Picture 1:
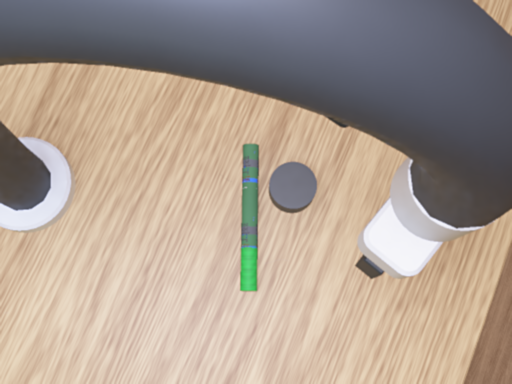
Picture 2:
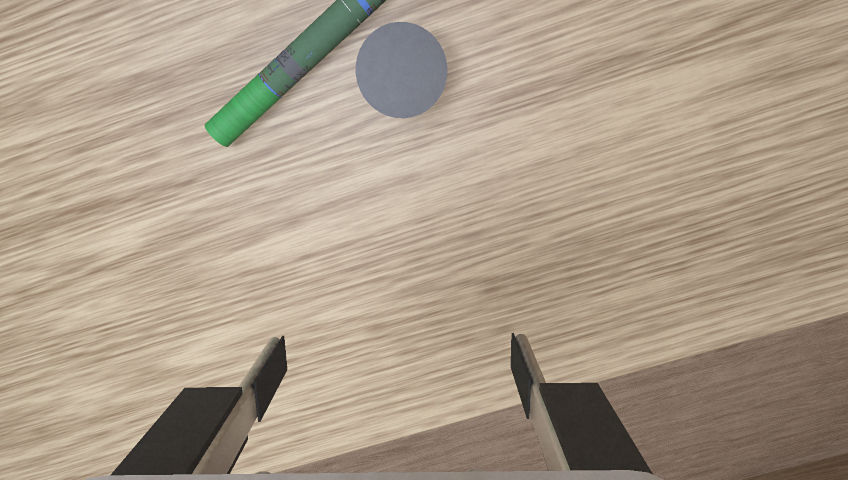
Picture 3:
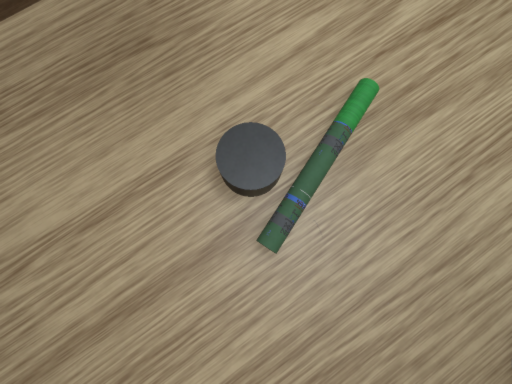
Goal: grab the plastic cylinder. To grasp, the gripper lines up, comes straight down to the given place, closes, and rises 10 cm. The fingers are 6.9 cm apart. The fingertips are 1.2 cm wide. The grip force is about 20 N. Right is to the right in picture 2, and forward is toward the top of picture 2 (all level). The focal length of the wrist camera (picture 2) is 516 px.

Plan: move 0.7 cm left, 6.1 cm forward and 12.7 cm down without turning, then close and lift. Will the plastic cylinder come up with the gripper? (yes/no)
no

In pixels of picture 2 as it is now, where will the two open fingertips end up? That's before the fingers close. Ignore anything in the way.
(328, 129) and (462, 127)

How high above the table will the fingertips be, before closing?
1.9 cm
